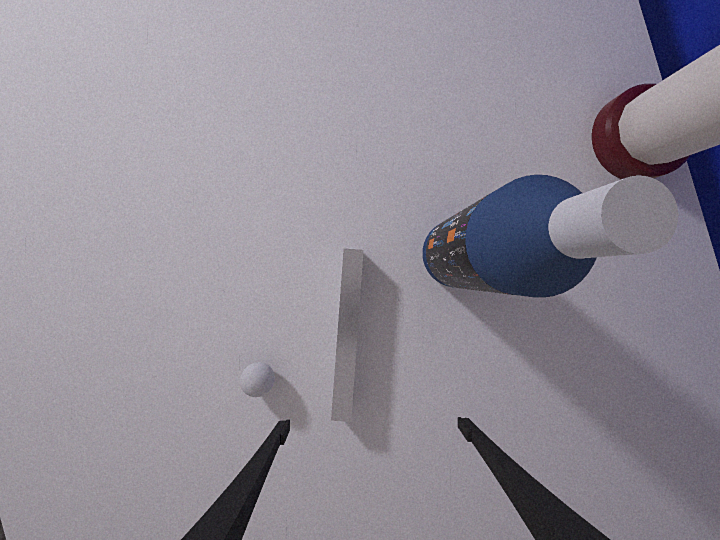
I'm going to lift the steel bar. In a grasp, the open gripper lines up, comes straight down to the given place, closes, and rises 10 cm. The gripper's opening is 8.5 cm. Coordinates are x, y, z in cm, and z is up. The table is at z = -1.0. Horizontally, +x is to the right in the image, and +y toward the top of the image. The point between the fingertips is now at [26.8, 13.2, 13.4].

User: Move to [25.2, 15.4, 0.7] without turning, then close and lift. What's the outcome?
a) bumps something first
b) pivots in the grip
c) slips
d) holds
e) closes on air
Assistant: d

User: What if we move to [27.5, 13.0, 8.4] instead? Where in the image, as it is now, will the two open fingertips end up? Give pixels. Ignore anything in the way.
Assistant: [317, 391] and [443, 389]

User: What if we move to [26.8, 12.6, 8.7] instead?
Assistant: [305, 398] and [433, 397]

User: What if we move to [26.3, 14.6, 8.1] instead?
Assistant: [299, 365] and [423, 364]

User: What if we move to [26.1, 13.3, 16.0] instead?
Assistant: [262, 453] and [463, 450]
